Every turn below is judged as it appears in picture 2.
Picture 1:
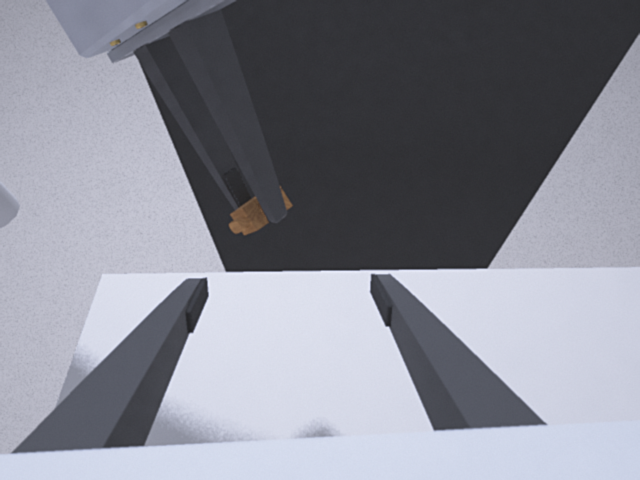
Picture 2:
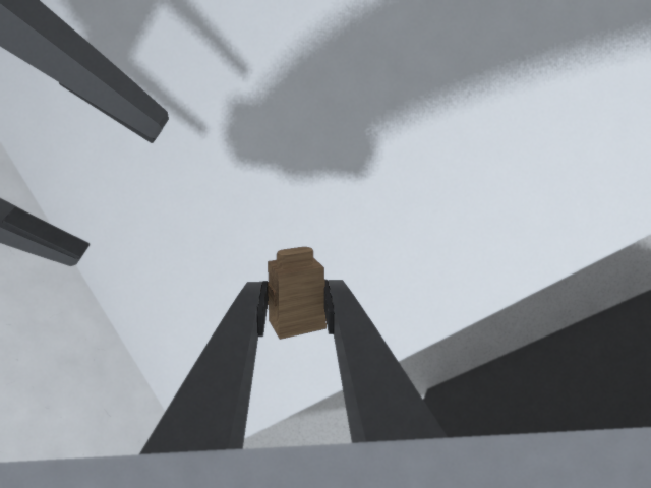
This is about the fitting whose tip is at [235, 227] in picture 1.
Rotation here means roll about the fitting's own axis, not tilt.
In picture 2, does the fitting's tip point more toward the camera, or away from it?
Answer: toward
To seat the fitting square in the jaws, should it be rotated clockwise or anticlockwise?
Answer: clockwise
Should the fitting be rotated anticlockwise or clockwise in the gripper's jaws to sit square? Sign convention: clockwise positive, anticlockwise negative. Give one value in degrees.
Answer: 19
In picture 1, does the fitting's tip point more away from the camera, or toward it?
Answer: toward
